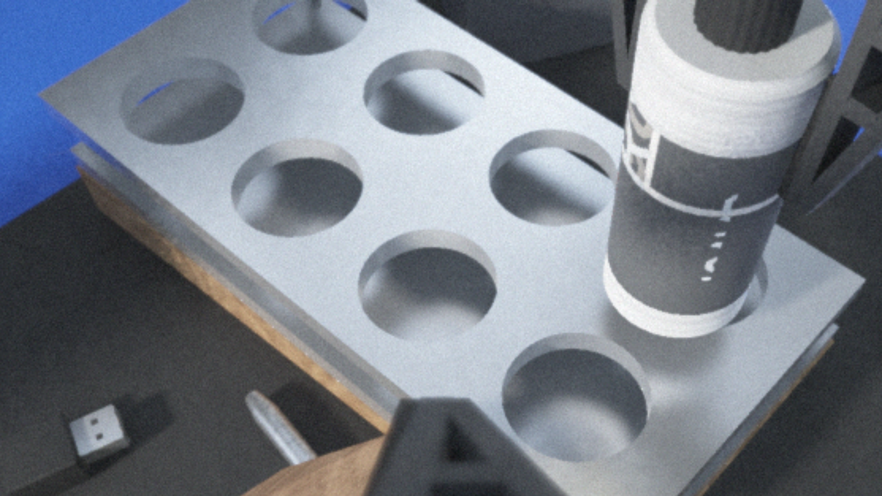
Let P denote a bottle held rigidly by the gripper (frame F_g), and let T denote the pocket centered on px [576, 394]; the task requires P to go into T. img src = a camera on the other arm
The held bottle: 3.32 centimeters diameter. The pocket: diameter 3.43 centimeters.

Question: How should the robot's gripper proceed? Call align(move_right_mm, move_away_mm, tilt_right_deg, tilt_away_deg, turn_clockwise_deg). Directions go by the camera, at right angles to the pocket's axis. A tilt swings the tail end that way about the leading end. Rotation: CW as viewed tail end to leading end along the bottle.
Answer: align(-16.7, -29.9, 0, 0, 0)
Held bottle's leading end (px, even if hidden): (673, 283)
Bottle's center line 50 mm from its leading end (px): (718, 113)
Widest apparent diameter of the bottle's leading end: 125 px
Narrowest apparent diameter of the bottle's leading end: 99 px
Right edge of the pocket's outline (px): (650, 409)
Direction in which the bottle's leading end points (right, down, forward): [-0.01, 0.46, 0.89]
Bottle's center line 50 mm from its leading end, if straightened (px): (718, 113)
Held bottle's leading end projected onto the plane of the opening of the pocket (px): (668, 304)
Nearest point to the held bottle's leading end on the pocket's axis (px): (578, 375)
